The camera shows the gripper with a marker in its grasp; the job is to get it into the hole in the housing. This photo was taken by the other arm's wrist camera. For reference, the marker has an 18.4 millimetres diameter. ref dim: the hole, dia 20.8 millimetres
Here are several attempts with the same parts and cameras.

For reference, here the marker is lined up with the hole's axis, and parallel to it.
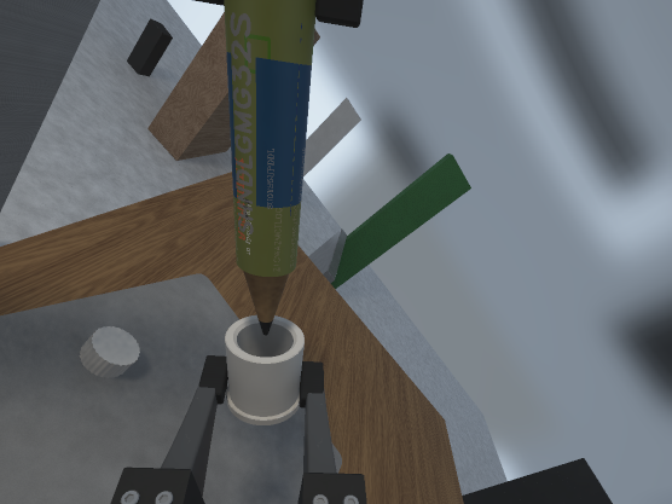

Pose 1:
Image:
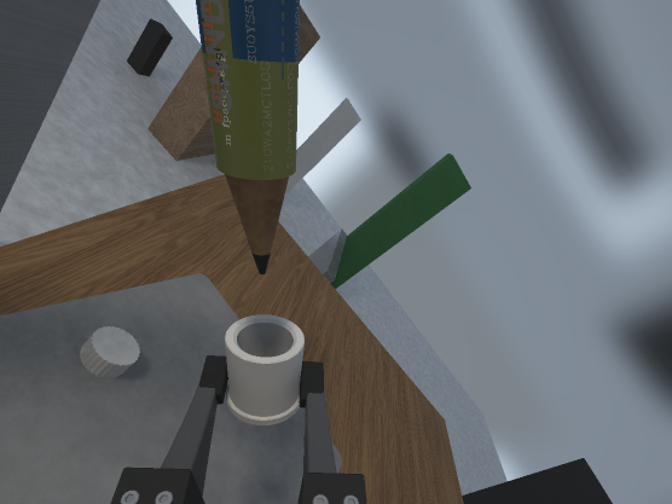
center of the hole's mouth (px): (265, 336)
